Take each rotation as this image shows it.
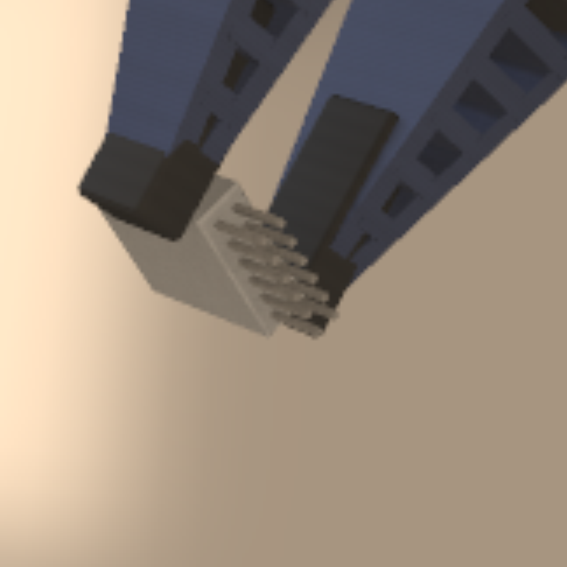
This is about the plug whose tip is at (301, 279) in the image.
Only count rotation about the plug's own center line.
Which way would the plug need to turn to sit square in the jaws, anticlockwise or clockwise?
anticlockwise
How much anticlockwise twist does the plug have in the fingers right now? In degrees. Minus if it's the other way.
-20
